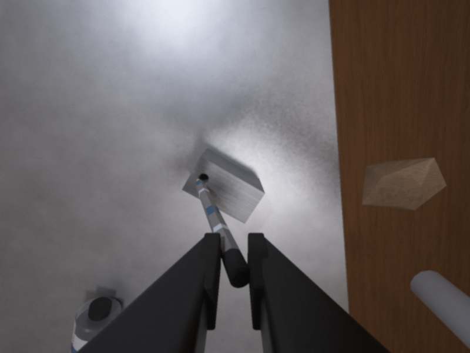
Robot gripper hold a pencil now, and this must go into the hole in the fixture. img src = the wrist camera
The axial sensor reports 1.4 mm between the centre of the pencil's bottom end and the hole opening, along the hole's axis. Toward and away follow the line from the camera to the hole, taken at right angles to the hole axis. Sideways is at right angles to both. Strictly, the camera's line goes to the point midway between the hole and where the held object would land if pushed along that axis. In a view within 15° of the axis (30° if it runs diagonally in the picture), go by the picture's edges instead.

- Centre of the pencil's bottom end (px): [197, 178]
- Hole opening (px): [203, 178]
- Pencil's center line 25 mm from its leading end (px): [200, 186]
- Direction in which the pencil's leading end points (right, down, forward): [-0.27, -0.24, 0.93]
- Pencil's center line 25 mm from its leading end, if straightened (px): [192, 187]
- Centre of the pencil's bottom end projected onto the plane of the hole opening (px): [197, 178]
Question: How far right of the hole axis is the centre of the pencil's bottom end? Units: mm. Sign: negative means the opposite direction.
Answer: -5
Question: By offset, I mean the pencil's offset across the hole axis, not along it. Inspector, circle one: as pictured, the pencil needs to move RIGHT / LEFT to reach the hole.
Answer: Right
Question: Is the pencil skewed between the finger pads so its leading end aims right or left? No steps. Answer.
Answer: Left
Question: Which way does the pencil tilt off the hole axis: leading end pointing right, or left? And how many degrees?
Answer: 13.1° left
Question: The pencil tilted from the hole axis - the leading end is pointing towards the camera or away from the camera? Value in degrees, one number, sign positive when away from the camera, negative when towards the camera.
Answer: +8.8
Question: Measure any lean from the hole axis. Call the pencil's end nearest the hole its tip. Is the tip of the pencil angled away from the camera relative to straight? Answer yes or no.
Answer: yes
